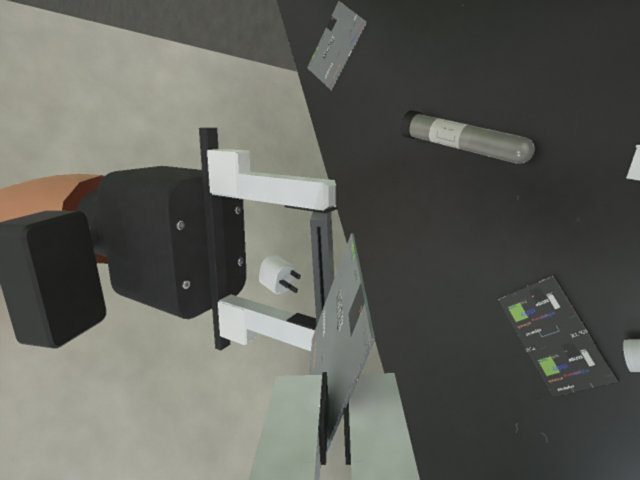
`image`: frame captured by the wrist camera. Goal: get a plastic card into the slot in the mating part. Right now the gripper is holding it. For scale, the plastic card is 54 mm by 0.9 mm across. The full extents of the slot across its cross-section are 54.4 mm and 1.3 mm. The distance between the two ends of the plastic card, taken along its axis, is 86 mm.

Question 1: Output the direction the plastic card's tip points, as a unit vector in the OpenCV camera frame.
[0.02, -0.30, 0.95]
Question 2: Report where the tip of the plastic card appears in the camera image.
[331, 288]
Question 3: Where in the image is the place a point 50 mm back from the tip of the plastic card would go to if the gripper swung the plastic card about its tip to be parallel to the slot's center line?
[328, 344]
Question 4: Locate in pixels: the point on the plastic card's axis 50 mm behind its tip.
[332, 350]
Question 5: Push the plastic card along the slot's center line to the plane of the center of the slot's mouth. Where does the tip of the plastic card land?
[331, 286]
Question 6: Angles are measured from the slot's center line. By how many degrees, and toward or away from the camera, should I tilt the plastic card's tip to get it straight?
2 degrees, away from the camera.
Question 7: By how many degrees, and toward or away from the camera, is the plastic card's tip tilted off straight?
2 degrees, toward the camera.
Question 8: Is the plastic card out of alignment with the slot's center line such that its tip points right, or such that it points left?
left
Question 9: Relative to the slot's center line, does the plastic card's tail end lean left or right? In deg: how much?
right, 2°
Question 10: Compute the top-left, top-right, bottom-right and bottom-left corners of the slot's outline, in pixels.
[317, 229], [320, 228], [326, 338], [323, 338]
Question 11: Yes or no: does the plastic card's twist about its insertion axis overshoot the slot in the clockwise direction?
Yes
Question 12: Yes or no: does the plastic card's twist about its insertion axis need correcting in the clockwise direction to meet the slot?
No
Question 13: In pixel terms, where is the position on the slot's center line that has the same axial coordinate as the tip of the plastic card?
[321, 287]
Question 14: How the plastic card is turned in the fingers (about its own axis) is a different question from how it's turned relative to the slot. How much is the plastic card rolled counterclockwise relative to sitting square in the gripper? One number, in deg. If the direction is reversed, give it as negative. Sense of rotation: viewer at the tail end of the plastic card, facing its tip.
-22
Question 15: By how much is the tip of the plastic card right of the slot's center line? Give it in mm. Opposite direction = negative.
4.4
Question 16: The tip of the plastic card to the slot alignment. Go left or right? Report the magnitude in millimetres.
left, 4.4 mm
